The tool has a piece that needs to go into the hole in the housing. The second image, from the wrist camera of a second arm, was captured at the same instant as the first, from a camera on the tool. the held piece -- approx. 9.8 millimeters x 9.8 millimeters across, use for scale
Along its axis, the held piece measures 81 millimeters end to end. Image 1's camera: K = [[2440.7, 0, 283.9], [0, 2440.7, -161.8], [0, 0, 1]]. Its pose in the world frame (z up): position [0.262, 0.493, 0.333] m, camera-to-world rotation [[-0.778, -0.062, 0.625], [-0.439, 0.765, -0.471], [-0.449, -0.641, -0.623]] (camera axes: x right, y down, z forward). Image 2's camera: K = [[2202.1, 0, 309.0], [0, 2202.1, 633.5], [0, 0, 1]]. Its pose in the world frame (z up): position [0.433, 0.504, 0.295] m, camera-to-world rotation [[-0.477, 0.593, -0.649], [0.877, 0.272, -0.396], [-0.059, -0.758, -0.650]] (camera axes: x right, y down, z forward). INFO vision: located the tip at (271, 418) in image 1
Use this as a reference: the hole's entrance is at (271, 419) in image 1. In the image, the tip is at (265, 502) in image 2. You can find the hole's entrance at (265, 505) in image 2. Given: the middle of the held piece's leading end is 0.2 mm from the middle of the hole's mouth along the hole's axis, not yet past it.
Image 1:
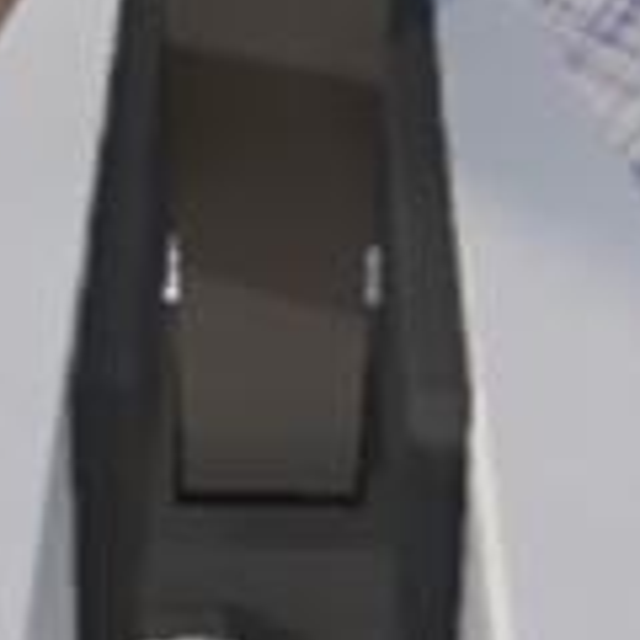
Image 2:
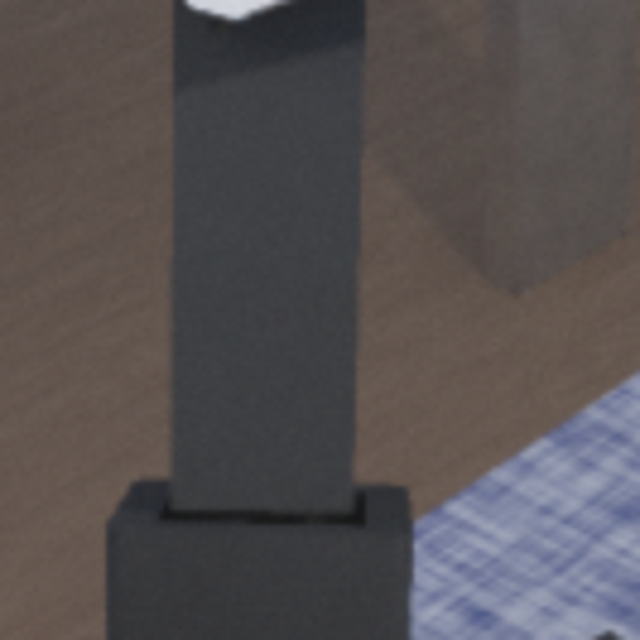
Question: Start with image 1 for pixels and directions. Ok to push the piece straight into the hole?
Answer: Yes. It's lined up and straight, so slide it straight in.

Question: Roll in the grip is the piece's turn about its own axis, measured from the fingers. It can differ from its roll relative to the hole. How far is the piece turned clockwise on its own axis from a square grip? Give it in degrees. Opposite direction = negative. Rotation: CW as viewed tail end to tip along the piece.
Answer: 0
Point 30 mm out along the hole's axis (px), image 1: (275, 131)
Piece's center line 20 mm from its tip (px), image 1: (273, 236)
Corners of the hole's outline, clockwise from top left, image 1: (180, 334), (364, 337), (366, 508), (173, 505)
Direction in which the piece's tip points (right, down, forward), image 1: [-0.01, 0.66, 0.75]
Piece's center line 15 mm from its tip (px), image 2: (269, 230)
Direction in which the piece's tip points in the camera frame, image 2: [-0.02, 0.97, 0.23]
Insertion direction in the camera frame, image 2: [-0.02, 0.97, 0.23]
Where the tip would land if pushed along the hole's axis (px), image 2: (265, 505)
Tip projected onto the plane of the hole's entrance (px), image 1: (271, 419)

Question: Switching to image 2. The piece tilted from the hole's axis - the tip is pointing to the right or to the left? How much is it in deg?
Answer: 0°
